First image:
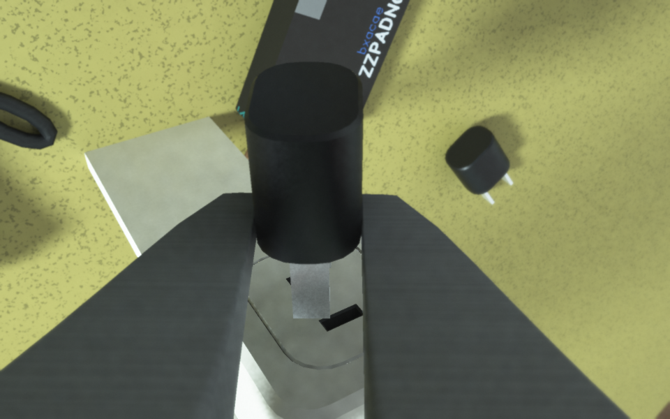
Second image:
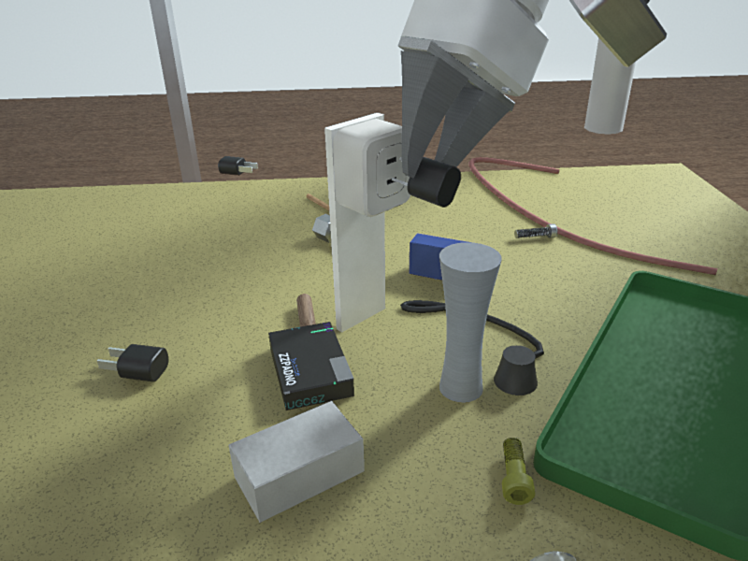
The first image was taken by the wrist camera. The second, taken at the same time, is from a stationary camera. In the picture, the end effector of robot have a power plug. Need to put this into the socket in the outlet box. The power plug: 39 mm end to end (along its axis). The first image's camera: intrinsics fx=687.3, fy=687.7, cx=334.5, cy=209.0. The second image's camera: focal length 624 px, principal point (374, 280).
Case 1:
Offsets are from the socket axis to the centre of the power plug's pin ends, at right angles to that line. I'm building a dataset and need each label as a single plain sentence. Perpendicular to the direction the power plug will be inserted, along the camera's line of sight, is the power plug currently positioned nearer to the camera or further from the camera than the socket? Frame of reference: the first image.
It is positioned nearer to the camera.

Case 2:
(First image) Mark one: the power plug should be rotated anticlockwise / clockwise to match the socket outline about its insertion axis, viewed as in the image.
anticlockwise

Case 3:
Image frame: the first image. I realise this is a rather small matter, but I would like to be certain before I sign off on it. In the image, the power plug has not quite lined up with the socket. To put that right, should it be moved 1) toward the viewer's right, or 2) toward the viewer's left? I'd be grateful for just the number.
1

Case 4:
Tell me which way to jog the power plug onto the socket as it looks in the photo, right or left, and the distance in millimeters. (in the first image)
Right, 2.0 millimeters
